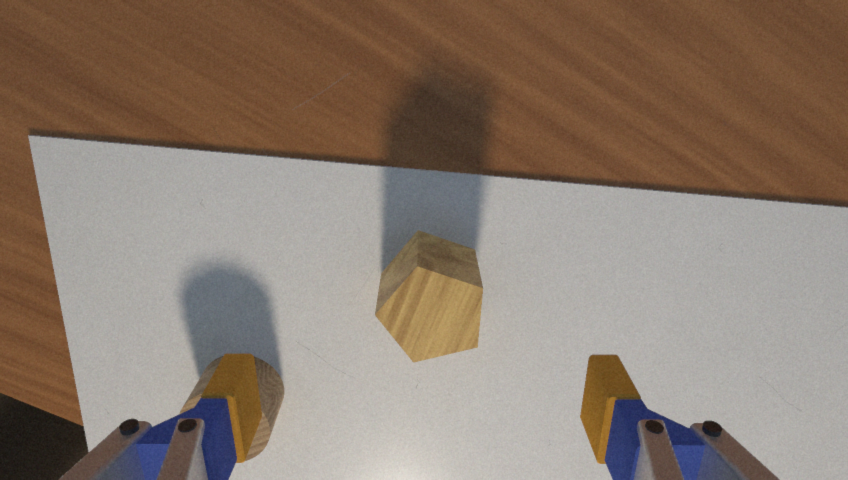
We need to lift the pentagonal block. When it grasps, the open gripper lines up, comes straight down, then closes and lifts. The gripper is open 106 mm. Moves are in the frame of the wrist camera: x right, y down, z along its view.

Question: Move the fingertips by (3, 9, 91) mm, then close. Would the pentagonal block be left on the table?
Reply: Yes

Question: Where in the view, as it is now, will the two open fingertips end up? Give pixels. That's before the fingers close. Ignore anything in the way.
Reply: (319, 355) and (535, 356)

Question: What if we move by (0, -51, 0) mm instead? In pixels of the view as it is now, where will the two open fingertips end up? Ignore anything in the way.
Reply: (258, 228) and (583, 230)

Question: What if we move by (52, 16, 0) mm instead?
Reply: (419, 435) and (744, 436)
